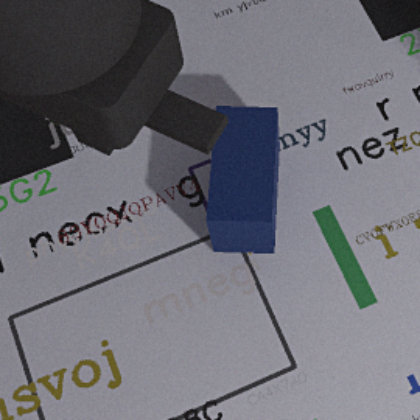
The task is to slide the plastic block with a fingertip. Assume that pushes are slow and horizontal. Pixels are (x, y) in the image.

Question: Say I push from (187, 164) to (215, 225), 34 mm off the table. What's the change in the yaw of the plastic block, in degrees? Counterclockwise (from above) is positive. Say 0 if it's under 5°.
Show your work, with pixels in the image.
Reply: In the image, it goes mostly down.
The center of mass is at (245, 180). Projected to the push's height, it's at (243, 168).
The push's line passes left of the center of mass.
Pushing down, left of the center of mass, turns it counterclockwise.
Answer: 17
